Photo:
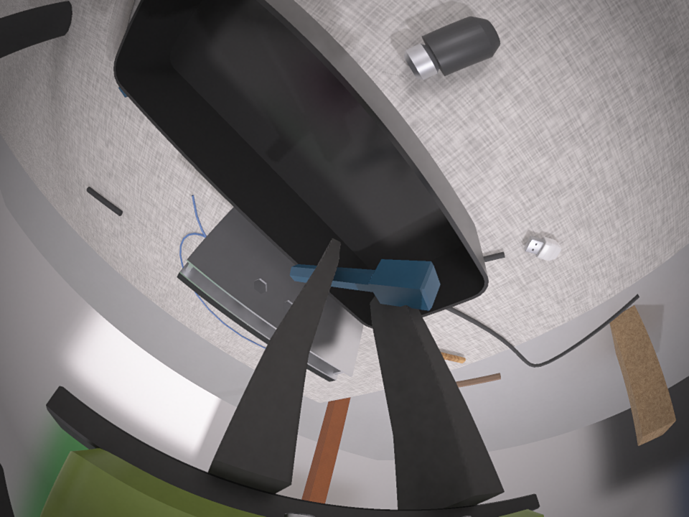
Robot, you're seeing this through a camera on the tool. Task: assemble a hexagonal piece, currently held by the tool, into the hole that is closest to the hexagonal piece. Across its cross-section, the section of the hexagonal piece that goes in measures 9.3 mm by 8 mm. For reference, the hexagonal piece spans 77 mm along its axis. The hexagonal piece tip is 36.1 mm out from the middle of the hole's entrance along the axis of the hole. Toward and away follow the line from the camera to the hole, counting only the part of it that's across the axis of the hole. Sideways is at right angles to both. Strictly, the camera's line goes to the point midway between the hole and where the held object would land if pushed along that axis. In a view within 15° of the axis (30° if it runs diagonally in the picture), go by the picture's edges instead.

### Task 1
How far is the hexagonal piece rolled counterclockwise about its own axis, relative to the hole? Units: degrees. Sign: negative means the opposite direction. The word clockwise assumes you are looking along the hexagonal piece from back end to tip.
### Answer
0

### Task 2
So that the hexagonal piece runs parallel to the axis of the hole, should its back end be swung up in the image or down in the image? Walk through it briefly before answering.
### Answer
Tip at [295, 272]
50 mm back along its center line: [372, 280]
If it were straight, that would be at [362, 225]
The difference has a component of 49.1 px down in the image
At about 2.35 px/mm, that's 49.1 / 2.35 = 20.9 mm
Its back end leans asin(20.9 / 50) = 25° that way, so its tip points up in the image
So: Up

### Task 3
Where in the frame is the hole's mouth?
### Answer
[260, 286]

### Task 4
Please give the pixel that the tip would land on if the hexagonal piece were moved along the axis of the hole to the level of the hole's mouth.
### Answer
[264, 295]
